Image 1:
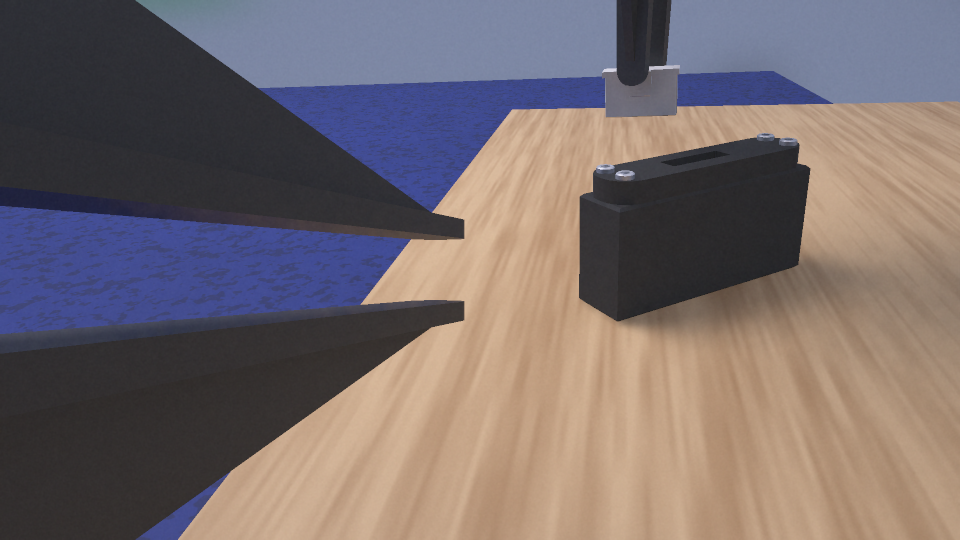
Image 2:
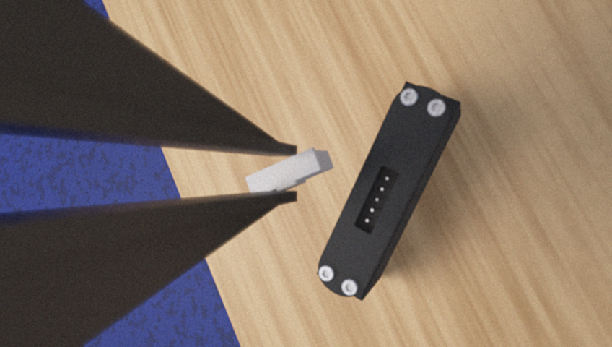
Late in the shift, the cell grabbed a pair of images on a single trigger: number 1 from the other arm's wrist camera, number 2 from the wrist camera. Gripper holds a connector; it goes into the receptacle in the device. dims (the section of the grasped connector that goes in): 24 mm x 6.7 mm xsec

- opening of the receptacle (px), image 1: (695, 158)
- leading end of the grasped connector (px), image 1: (641, 114)
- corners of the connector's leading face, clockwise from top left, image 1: (607, 113), (677, 111), (676, 115), (605, 117)
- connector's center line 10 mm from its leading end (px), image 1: (641, 85)
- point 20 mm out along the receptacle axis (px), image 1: (699, 95)
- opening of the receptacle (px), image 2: (376, 200)
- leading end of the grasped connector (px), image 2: (301, 171)
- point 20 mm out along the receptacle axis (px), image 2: (362, 204)
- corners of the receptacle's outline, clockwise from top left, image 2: (381, 164), (400, 173), (370, 234), (353, 225)
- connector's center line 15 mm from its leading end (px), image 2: (282, 173)
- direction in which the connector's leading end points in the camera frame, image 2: [0.39, -0.05, 0.92]
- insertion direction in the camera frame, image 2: [0.37, 0.00, 0.93]
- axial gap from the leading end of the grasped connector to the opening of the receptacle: 10.7 mm
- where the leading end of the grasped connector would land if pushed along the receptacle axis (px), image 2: (312, 171)
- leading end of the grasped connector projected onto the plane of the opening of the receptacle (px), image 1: (640, 144)
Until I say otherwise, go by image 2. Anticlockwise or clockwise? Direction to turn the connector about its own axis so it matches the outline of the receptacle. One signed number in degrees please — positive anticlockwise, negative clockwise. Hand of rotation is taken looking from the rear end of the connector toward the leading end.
44
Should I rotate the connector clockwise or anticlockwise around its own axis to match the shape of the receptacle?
anticlockwise
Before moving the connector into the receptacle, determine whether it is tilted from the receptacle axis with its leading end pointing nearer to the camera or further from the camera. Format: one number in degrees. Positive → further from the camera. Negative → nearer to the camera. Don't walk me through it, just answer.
-1
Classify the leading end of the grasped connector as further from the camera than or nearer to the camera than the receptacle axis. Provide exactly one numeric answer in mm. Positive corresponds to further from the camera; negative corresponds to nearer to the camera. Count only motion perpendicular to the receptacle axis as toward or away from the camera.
22.8
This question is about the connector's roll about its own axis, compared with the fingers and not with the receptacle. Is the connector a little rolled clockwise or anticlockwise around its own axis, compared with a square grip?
anticlockwise
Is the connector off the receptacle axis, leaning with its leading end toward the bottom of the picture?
no
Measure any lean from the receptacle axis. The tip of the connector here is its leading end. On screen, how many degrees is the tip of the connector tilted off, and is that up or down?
2°, up
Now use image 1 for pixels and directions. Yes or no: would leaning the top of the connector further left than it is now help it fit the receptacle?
no
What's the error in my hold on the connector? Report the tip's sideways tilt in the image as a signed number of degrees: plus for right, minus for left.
2°
